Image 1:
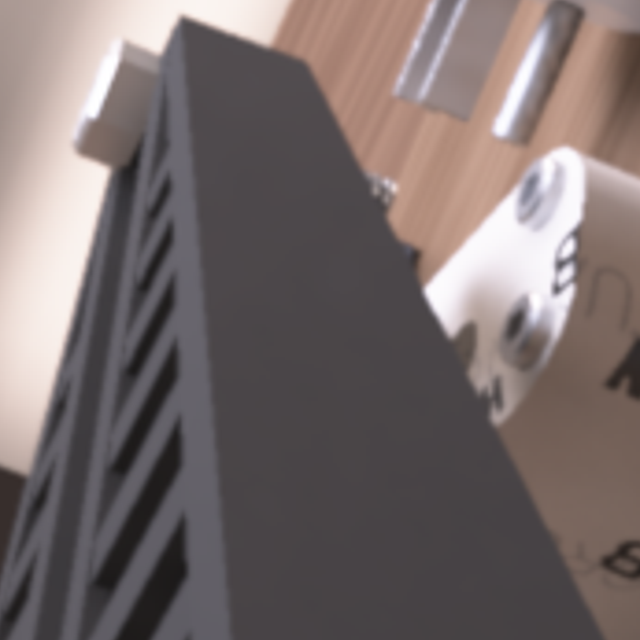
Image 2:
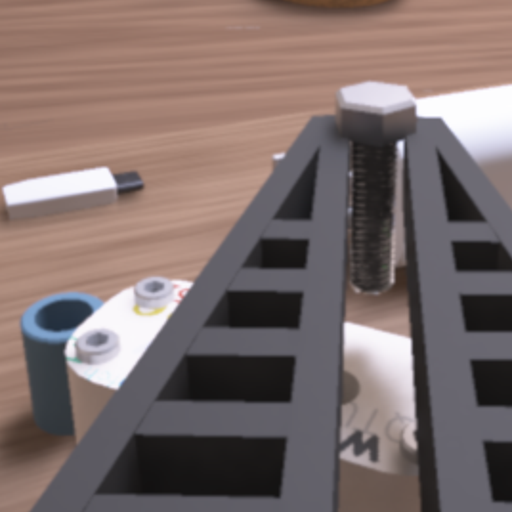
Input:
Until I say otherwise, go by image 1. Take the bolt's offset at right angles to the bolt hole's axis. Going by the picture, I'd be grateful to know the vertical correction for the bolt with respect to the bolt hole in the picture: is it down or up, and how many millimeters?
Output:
Down, 9.4 mm
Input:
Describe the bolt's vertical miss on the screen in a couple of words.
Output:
Too far up
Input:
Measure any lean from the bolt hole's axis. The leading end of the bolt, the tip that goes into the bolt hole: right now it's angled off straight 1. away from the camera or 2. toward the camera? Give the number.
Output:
2
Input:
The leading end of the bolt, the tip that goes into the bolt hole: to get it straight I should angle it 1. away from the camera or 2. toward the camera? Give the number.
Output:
1
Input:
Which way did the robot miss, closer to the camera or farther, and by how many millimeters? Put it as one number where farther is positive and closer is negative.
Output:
+6.6 mm
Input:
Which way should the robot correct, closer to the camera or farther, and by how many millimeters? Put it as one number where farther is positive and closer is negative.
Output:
-6.6 mm
